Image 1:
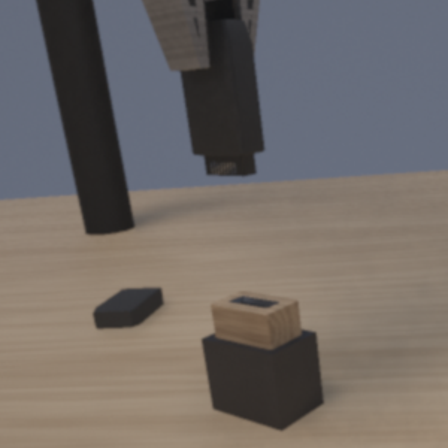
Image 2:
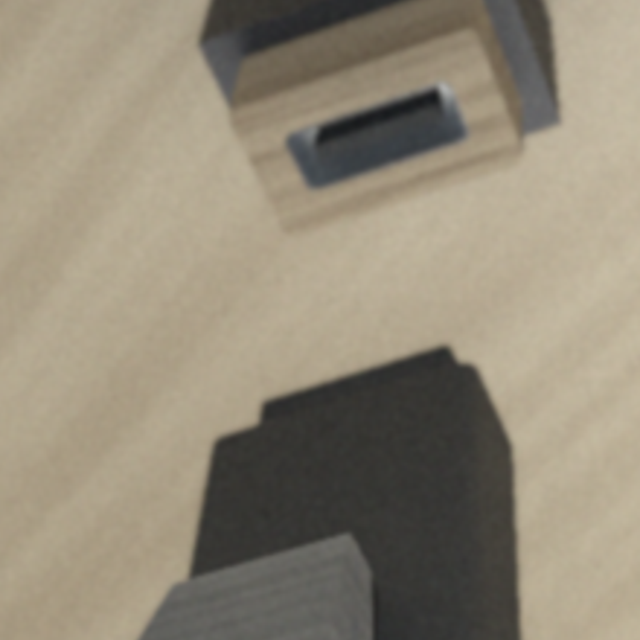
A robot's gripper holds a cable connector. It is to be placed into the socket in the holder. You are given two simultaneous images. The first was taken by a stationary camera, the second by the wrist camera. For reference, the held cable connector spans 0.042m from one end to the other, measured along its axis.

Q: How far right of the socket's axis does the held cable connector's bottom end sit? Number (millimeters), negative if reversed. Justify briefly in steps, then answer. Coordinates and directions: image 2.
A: Leading end at (366, 398), socket at (377, 137)
Gap along the axis ≈ 41.1 mm
Pushed straight in, it lands at (386, 156)
Its miss has a component of 10.9 px right
Scale that way ≈ 10.15 px/mm
Offset = 10.9 / 10.15 = 1.1 mm
So: 1.1
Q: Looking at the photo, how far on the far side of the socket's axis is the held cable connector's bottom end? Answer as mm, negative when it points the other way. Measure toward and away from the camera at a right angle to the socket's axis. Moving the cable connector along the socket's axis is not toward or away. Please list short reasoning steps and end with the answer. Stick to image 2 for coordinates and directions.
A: Image 2: leading end at (366, 398), socket at (377, 137)
Image 1: leading end at (231, 174), socket at (253, 302)
Let g be the gap along the axis, d the offset away from image 2's camera, and s the offset to the right in image 2
s ≈ 1.1 mm
In image 2 it looks 20.7 mm out along the axis: 0.46 g + 0.89 d - 0.01 s = 20.7
In image 1 it looks 38.8 mm out along the axis: 0.96 g - 0.08 d - 0.28 s = 38.8
Solving: g = 40.9 mm, d = 2.1 mm
So: 2.1
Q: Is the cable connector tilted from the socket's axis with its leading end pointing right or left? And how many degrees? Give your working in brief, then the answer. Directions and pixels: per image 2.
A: Leading end at (366, 398)
10 mm back along its center line: (361, 474)
If it were straight, that would be at (360, 475)
The difference has a component of 1.0 px right
At about 13.2 px/mm, that's 1.0 / 13.2 = 0.1 mm
Its rear end leans asin(0.1 / 10) = 1° that way, so its leading end points left
So: left, 1°
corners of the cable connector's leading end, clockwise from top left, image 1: (205, 175), (219, 172), (257, 173), (243, 176)
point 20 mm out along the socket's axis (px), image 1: (245, 241)
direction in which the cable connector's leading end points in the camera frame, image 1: [0.07, 0.94, 0.33]
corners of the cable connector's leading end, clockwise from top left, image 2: (258, 400), (449, 340), (474, 396), (287, 453)
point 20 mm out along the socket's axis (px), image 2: (367, 241)
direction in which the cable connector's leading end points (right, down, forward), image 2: [-0.02, -0.61, 0.79]
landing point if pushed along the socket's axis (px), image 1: (249, 304)
